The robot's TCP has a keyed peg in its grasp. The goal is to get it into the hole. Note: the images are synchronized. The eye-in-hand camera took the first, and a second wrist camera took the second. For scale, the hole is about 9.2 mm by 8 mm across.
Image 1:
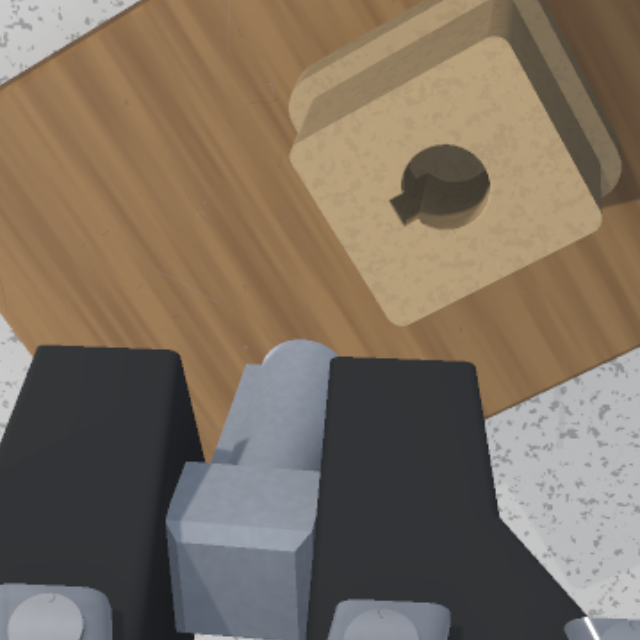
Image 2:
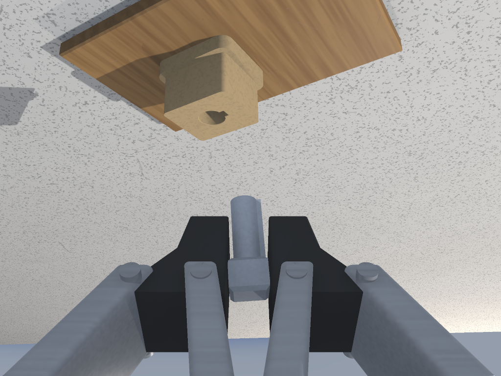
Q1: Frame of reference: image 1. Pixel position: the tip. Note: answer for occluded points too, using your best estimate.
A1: [305, 377]
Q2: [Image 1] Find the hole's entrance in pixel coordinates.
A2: [446, 188]
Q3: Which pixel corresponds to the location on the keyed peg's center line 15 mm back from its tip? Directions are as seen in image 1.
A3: [270, 491]
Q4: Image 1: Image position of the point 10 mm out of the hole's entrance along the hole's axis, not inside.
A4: [438, 228]
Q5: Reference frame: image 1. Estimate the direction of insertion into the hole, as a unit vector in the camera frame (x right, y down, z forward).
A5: [0.09, -0.53, 0.84]
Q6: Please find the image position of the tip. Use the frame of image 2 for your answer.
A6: [243, 201]
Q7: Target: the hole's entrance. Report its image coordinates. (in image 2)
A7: [211, 118]
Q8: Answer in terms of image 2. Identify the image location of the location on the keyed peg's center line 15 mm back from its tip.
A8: [246, 253]
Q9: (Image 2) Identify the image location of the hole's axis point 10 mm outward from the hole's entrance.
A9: [211, 147]
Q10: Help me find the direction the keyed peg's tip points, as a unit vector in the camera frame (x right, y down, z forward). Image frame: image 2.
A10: [-0.07, -0.86, 0.50]
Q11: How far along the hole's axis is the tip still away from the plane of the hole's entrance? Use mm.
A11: 29.7 mm
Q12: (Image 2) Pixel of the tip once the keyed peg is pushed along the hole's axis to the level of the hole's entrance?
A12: [241, 108]
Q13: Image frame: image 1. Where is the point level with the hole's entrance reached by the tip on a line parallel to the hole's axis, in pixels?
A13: [347, 235]
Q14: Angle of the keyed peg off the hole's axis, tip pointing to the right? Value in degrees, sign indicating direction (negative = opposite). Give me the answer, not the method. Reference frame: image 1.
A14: 1
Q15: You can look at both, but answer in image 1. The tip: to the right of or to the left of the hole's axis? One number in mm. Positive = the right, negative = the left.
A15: -7.8
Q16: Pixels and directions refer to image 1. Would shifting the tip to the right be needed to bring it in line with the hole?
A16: Yes
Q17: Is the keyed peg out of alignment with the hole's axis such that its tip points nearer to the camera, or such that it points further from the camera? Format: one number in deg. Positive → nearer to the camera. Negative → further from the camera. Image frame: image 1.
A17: 7
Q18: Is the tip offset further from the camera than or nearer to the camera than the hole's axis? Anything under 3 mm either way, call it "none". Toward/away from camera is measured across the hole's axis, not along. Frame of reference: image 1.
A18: Further
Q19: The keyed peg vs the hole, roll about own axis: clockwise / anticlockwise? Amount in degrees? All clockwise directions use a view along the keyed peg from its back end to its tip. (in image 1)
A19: 31° clockwise
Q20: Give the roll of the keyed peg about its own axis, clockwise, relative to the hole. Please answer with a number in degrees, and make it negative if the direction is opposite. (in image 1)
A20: 31
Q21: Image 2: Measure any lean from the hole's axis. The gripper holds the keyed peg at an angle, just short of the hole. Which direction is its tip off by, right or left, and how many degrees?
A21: Left, 2 degrees
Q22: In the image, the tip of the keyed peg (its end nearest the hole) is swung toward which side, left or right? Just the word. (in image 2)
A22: left
